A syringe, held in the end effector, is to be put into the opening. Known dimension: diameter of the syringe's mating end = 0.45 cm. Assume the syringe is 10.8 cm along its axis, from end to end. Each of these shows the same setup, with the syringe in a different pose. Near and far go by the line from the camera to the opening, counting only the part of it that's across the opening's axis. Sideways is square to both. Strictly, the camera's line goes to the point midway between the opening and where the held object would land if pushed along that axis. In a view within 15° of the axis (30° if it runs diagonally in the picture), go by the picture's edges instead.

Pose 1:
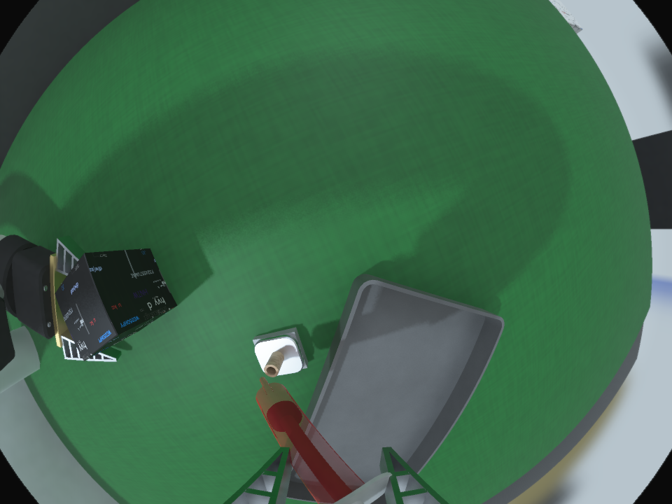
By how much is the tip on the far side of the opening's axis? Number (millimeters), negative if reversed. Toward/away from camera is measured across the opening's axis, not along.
6.9
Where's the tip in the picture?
(262, 379)
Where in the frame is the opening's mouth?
(271, 370)

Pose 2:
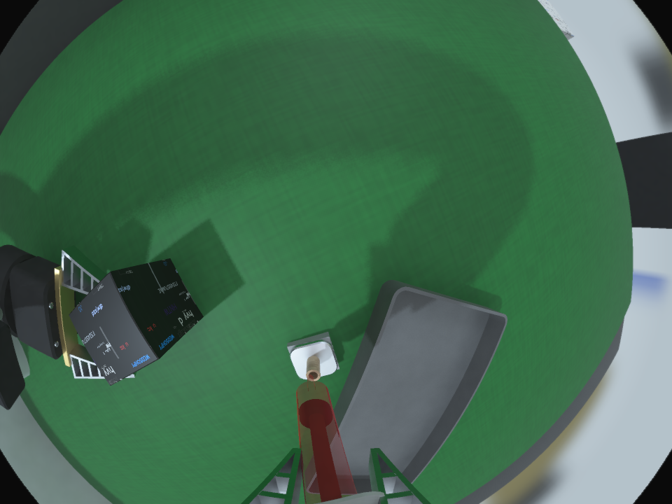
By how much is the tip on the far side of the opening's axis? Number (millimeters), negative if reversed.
-0.5
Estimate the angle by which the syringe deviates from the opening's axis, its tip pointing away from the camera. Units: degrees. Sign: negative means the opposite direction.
1
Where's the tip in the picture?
(310, 376)
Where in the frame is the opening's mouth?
(313, 375)

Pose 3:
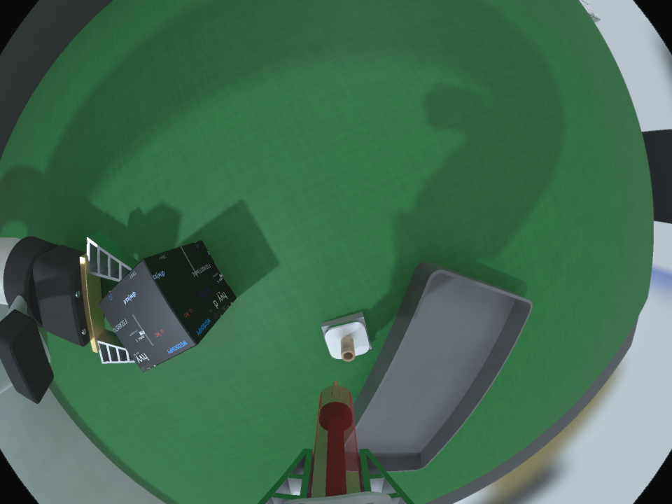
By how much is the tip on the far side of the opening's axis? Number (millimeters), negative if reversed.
13.3
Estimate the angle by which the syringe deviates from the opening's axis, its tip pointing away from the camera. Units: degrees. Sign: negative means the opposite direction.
11
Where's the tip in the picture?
(335, 383)
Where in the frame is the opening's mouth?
(348, 356)

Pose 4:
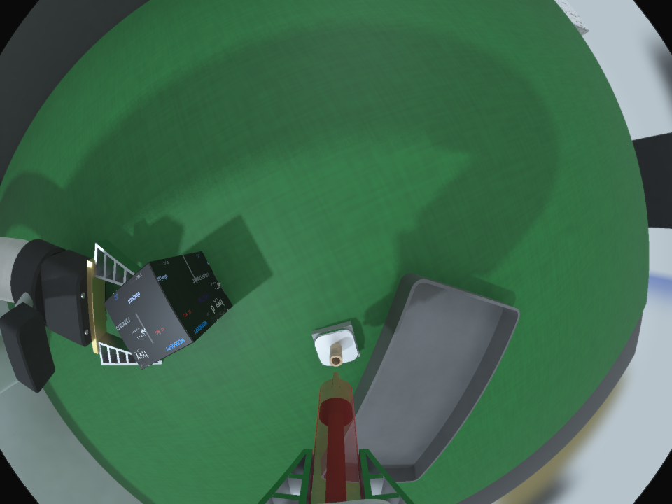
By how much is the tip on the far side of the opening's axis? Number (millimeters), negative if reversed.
0.0
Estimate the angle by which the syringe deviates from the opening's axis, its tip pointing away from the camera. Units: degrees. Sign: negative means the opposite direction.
0
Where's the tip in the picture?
(336, 374)
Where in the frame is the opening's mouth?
(336, 361)

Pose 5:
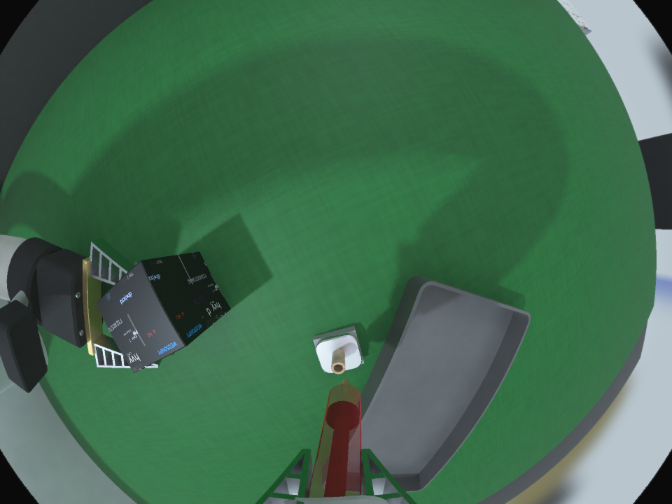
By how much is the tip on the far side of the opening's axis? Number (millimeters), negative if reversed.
6.5
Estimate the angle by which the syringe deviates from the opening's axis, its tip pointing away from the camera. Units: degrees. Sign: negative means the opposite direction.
4
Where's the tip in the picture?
(346, 381)
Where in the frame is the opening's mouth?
(338, 368)
